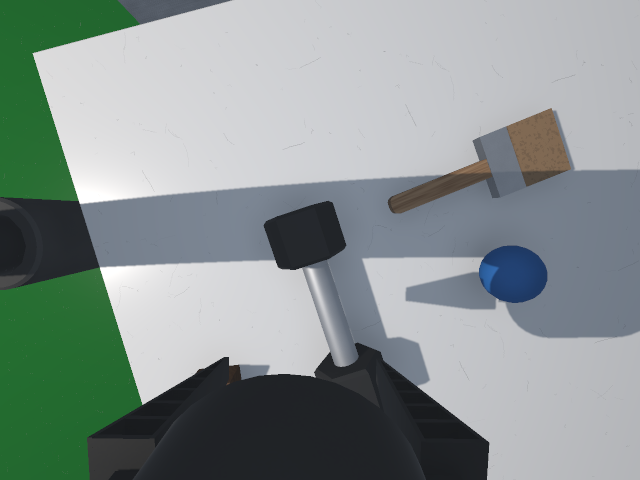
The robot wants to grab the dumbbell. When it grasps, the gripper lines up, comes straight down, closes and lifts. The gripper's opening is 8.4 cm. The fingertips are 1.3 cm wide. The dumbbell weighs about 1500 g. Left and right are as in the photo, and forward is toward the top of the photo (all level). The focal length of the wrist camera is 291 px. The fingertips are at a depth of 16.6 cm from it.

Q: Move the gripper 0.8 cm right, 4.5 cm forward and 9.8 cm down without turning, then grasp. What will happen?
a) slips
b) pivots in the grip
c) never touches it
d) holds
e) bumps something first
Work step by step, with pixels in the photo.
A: Open fingertips: (270, 261) and (364, 262)
Their height above the table: 3.6 cm
Way in: clear.
The fingers overlap it by 2.2 cm from their tips.
They meet a corner or a slope.
That's too steep for friction to hold.
Answer: a

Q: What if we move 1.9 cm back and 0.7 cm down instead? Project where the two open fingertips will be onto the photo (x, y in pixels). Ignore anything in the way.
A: (233, 392) and (373, 393)

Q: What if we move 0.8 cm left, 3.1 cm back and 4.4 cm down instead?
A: (238, 376) and (353, 378)

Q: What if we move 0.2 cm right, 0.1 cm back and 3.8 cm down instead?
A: (249, 340) and (368, 341)

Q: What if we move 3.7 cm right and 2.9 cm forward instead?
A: (293, 319) and (443, 320)

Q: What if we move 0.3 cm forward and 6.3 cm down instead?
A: (254, 322) and (361, 323)

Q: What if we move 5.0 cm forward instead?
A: (226, 281) and (377, 282)

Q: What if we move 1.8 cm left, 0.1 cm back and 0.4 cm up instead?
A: (193, 374) and (344, 375)

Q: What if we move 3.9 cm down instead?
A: (246, 338) and (365, 340)
